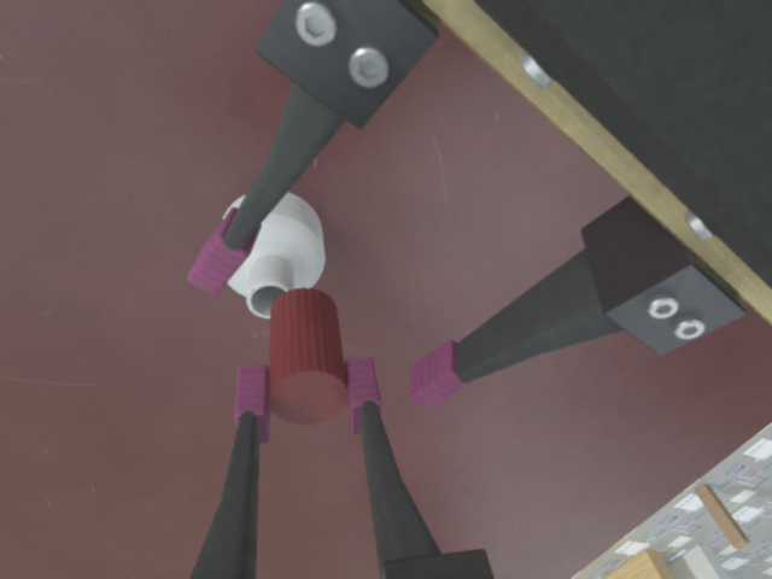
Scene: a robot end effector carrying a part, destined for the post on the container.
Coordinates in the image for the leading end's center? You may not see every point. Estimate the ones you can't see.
(304, 314)
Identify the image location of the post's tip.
(270, 301)
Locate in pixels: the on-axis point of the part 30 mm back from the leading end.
(308, 393)
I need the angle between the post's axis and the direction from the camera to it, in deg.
38°
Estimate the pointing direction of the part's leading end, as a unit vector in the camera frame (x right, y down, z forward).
[-0.15, -0.59, 0.79]
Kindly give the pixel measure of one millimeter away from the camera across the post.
2.7
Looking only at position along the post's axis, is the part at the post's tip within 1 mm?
no
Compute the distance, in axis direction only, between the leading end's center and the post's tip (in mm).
9.7 mm
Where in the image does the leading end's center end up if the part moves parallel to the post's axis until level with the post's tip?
(303, 293)
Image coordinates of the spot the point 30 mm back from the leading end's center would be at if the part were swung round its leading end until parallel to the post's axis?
(308, 393)
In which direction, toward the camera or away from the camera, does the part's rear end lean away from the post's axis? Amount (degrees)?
0°
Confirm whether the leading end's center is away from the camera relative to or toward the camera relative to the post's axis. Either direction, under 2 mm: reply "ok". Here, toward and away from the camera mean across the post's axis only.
toward
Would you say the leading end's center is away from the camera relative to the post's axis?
no
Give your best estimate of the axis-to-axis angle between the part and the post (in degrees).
0°
